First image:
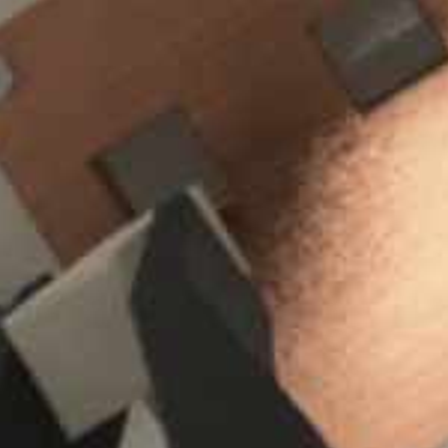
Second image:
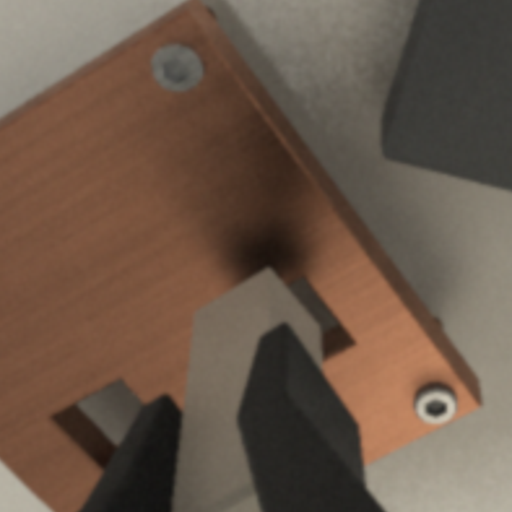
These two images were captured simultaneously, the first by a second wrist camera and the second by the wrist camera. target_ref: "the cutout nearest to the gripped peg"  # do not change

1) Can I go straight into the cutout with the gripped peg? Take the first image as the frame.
No. Swing the gripped peg's rear end 5 degrees right, pivoting on its tip. Shift the gripped peg 3.8 mm left and 7.7 mm up in the image. Then guide it straight in.
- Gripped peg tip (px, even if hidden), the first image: (182, 250)
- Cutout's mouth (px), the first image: (160, 178)
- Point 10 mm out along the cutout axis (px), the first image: (147, 194)
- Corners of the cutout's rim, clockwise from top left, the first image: (88, 161), (176, 106), (232, 195), (143, 250)
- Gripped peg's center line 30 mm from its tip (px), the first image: (117, 319)
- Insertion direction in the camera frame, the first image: [0.01, 0.00, 1.00]
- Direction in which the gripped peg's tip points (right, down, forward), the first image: [0.10, 0.03, 0.99]
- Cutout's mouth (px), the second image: (290, 332)
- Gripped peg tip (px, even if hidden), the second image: (258, 315)
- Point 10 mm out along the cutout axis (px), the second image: (285, 374)
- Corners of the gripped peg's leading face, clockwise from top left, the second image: (204, 308), (267, 270), (311, 321), (249, 357)
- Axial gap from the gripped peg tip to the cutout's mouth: 6.5 mm
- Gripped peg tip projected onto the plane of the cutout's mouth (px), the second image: (262, 289)
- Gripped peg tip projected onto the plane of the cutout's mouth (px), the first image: (189, 237)
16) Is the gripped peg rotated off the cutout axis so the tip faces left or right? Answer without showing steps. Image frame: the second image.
Left
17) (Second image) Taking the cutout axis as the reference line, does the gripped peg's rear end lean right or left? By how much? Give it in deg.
Right, 5 degrees
